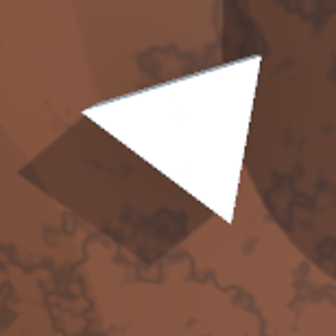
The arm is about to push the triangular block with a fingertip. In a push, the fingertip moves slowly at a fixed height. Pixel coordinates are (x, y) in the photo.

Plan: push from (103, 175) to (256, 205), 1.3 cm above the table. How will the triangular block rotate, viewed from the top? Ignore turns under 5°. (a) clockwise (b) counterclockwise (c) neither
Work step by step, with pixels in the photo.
In the photo, it goes mostly right.
The center of mass is at (193, 127).
The push's line passes below the center of mass.
Pushing right, below the center of mass, turns it counterclockwise.
Answer: b
